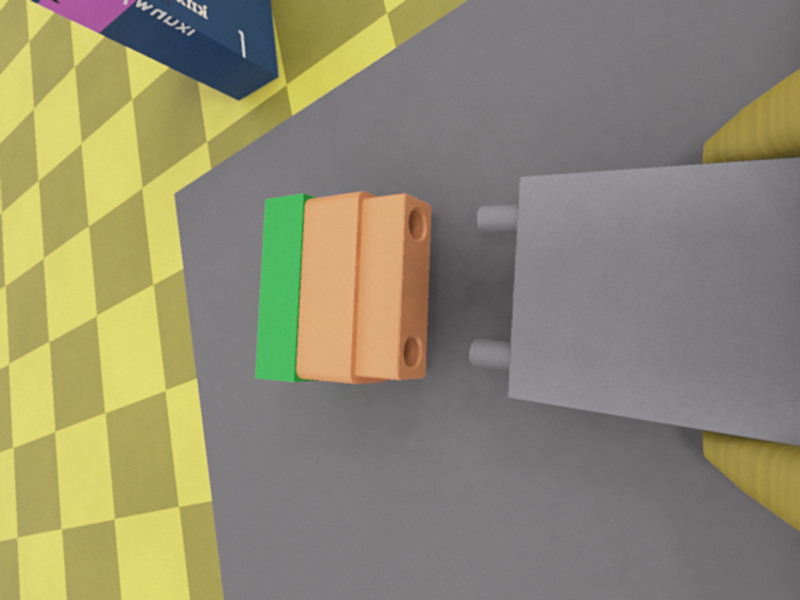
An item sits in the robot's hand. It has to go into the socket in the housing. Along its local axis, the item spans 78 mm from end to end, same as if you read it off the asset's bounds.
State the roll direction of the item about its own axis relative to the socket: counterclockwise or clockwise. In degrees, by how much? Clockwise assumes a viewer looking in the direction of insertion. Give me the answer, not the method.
counterclockwise, 5 deg

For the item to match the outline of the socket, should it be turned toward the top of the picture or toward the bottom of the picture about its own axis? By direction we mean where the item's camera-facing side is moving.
up

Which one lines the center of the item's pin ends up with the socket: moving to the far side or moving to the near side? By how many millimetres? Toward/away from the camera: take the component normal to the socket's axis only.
near side, 5 mm

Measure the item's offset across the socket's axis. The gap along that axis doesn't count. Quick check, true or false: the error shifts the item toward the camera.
False

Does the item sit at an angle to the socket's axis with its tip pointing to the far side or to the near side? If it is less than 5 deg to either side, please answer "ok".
ok

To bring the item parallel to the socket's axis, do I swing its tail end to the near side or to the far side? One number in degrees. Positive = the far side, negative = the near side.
1

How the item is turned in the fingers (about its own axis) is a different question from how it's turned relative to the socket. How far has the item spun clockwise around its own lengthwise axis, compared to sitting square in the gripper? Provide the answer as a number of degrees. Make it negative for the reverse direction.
0
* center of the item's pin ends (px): [477, 286]
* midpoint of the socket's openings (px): [415, 287]
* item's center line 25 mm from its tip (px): [575, 290]
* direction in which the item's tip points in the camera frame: [-0.83, -0.06, 0.56]
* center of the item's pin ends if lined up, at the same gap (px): [469, 286]
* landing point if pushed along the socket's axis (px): [424, 287]
